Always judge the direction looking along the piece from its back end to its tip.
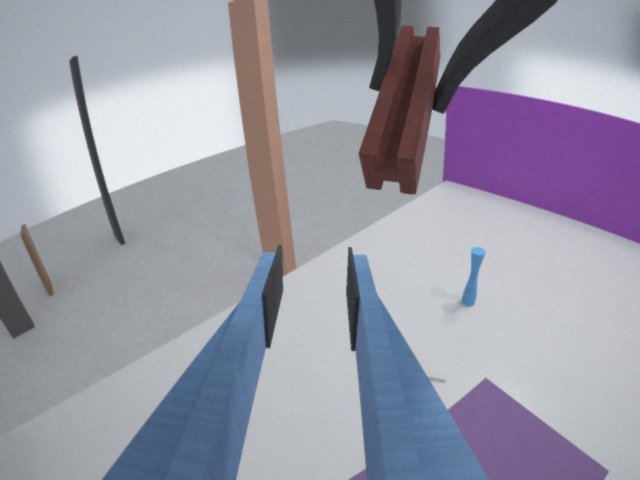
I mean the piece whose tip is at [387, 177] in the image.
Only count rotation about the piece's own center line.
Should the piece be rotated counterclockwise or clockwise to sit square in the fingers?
counterclockwise
